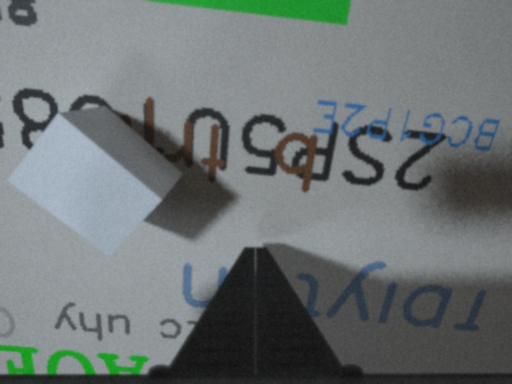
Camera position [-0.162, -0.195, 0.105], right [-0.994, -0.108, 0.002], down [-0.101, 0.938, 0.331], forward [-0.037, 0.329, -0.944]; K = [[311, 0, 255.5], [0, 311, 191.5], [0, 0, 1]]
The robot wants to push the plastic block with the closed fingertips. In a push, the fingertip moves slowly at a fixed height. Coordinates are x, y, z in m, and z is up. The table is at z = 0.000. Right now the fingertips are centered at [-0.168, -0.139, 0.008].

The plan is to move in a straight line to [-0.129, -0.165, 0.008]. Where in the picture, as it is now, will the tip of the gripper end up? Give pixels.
[143, 169]

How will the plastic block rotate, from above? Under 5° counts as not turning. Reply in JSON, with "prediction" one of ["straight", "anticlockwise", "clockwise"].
{"prediction": "anticlockwise"}

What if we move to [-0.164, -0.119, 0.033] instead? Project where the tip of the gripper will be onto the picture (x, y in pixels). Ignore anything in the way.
[234, 350]
